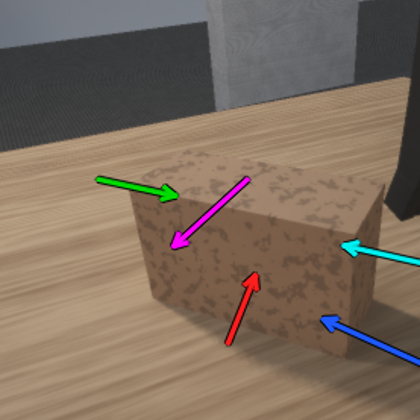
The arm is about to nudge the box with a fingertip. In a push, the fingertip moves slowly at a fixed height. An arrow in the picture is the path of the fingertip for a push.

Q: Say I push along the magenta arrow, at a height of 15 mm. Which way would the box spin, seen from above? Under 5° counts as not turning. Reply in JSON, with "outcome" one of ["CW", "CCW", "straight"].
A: {"outcome": "CCW"}
